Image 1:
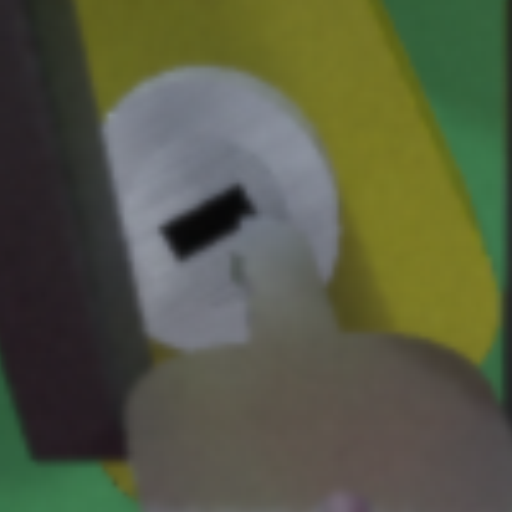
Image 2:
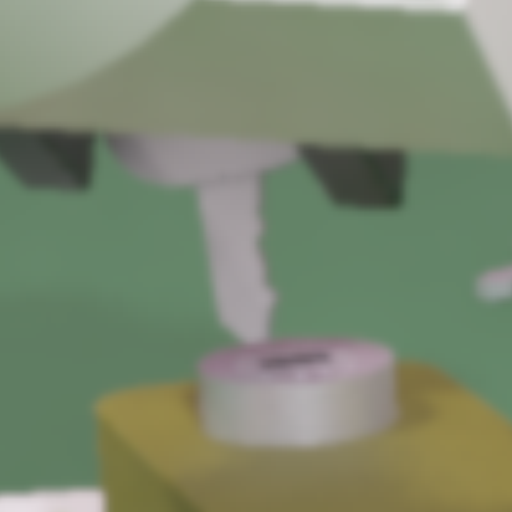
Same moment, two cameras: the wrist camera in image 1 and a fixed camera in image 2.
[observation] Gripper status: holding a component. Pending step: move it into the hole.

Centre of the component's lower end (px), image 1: x=256, y=233
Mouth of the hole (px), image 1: x=209, y=223
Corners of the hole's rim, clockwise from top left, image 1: x=157, y=227, x=240, y=181, x=260, y=219, x=178, y=263
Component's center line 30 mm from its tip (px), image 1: x=320, y=449
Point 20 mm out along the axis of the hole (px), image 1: x=191, y=284
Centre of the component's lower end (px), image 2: x=259, y=342
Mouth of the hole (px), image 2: x=295, y=360
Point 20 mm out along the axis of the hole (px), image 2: x=285, y=184
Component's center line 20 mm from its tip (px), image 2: x=229, y=164
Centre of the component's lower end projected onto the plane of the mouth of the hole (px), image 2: x=260, y=360
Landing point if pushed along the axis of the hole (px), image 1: x=257, y=227
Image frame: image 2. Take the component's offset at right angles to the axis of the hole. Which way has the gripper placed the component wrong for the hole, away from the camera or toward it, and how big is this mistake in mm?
Away from the camera, 1 mm.
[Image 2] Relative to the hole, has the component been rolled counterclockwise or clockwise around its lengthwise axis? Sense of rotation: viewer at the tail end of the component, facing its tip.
Clockwise
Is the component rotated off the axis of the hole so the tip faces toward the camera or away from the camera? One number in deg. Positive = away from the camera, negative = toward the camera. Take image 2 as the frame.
-18
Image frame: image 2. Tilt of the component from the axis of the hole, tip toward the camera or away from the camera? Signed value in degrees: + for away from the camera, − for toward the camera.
-18
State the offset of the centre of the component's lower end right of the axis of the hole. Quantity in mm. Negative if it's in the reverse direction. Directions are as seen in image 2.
-4
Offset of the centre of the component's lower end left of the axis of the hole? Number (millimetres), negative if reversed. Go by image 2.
+4
